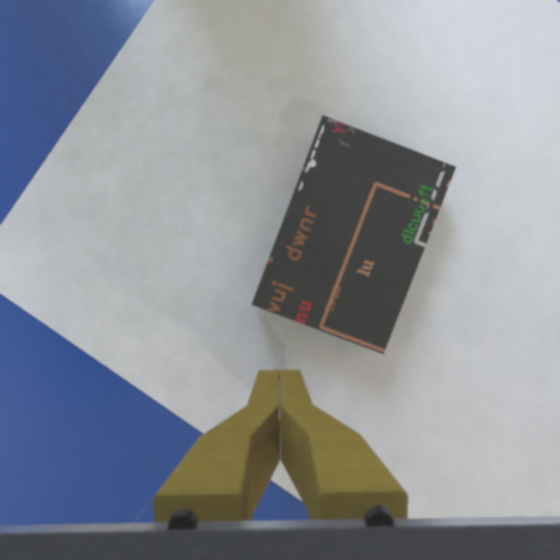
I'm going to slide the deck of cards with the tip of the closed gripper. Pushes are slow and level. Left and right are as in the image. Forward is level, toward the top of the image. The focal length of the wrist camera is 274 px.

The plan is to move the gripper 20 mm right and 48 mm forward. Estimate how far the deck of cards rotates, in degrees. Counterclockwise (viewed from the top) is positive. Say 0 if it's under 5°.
0

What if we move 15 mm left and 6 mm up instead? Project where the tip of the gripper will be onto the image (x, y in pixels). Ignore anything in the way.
[243, 398]

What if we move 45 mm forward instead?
[279, 291]
